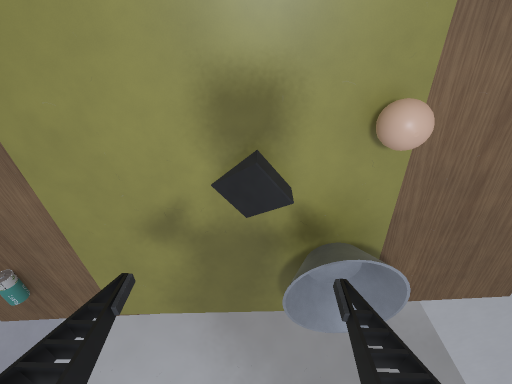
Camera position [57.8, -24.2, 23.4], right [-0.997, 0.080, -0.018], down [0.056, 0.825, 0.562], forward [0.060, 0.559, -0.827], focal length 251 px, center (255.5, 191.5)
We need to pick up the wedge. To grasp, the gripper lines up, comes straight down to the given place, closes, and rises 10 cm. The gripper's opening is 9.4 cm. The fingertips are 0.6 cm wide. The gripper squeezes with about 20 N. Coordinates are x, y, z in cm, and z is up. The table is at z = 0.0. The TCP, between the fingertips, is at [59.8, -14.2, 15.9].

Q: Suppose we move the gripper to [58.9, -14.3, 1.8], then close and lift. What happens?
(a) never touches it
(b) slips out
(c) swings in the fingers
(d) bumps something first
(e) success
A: a
